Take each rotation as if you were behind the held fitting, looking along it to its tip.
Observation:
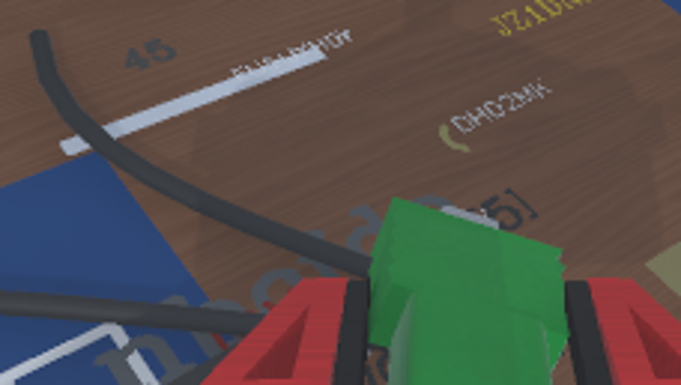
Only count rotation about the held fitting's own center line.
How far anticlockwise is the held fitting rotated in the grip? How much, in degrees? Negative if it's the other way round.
-19
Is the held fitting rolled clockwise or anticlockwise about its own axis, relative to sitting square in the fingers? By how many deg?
Clockwise, 19 degrees
